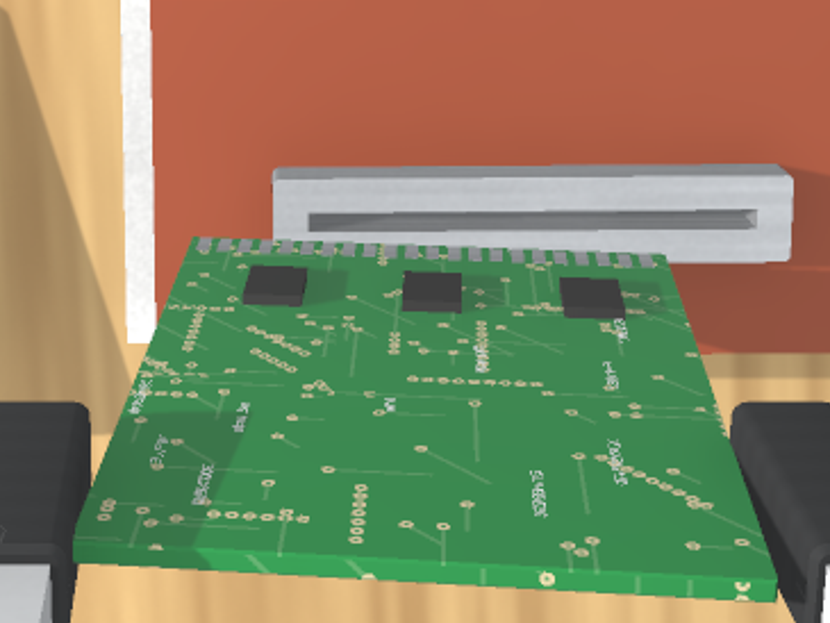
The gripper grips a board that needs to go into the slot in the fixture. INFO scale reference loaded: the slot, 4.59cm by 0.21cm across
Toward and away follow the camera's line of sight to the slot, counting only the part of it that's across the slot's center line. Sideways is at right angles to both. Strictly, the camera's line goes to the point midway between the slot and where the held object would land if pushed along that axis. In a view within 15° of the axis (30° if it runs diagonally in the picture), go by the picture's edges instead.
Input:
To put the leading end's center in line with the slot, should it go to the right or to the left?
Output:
Right

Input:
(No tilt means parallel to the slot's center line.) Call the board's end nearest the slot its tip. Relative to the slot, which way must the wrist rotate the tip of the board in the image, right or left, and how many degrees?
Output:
Left, 6 degrees

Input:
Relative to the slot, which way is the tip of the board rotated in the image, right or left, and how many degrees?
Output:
Right, 6 degrees

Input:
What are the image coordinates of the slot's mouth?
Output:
(532, 220)

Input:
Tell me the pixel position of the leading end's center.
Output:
(425, 252)

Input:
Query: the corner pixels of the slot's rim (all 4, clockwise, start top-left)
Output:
(308, 212), (757, 209), (756, 229), (308, 232)

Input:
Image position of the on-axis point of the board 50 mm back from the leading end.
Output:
(418, 500)

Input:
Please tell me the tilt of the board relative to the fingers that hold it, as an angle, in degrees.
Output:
7°

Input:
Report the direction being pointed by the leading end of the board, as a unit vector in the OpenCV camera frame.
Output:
[0.11, -0.19, 0.98]

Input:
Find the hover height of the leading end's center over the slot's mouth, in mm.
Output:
9.9 mm

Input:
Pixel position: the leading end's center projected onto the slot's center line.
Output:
(549, 252)

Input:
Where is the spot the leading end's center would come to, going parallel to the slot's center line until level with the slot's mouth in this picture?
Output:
(415, 220)

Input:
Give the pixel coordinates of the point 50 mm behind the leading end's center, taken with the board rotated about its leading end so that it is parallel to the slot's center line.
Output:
(498, 489)

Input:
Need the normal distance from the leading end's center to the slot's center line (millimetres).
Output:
12.0 mm
